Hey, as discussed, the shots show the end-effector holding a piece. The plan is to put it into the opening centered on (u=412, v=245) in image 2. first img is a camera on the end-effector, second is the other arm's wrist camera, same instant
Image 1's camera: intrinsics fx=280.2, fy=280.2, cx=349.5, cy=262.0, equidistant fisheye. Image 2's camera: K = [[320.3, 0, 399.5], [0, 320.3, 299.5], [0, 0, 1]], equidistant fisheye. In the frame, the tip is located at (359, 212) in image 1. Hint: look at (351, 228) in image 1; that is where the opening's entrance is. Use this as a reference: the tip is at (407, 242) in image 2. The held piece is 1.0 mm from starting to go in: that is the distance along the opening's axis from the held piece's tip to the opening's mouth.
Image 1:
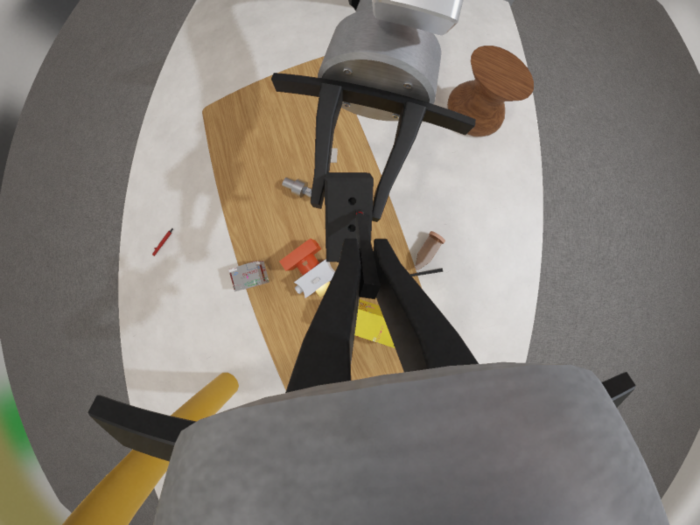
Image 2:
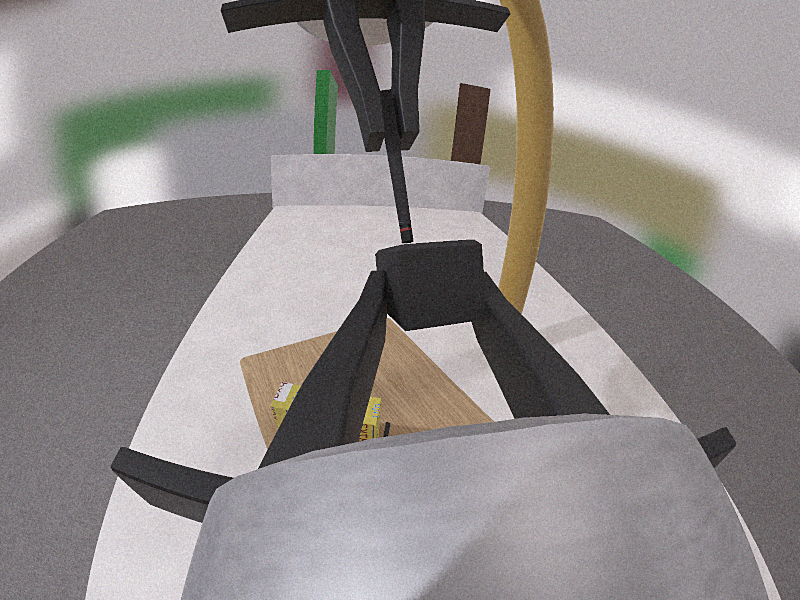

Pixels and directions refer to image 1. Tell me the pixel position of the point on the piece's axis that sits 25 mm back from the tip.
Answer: (362, 239)
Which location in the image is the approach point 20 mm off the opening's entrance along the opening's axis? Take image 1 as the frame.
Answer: (353, 243)
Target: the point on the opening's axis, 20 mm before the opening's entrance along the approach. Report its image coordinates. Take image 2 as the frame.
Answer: (406, 187)
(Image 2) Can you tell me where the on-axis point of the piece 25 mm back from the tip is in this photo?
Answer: (396, 169)
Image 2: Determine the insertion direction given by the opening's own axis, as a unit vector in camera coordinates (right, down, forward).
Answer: [0.09, 0.99, 0.14]
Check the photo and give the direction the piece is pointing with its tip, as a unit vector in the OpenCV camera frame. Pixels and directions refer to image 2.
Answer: [0.14, 0.99, -0.04]
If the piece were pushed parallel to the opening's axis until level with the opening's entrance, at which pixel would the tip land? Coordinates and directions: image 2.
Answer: (408, 245)
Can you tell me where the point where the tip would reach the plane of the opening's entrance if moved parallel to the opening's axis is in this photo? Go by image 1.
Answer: (359, 211)
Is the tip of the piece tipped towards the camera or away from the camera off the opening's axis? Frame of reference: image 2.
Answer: Towards
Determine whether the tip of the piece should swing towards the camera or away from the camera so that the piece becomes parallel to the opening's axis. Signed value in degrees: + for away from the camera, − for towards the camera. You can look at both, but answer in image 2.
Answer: +10
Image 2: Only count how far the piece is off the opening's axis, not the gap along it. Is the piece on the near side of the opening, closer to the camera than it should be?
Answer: Yes
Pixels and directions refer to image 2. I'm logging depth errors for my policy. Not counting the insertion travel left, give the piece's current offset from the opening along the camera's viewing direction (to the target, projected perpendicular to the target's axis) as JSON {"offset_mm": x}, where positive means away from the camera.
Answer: {"offset_mm": -9.2}
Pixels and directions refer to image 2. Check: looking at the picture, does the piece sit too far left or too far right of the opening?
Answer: Too far left
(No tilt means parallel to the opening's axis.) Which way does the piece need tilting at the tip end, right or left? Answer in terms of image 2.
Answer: Left
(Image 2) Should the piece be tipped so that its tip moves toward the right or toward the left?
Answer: Its tip should move toward the left.
